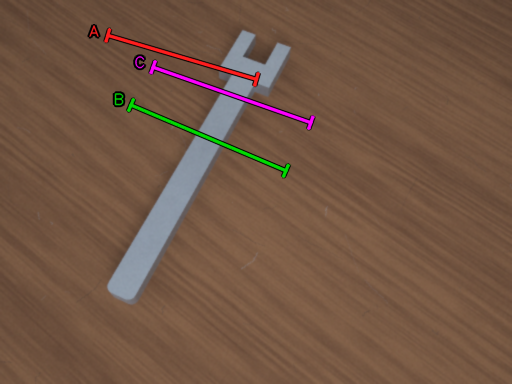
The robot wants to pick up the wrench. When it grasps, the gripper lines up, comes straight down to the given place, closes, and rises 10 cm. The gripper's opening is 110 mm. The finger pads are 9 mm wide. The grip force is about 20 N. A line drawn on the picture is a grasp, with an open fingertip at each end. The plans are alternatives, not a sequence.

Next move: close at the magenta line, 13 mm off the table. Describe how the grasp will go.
The fingers miss it, and close on air.

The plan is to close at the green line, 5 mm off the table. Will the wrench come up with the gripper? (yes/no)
yes
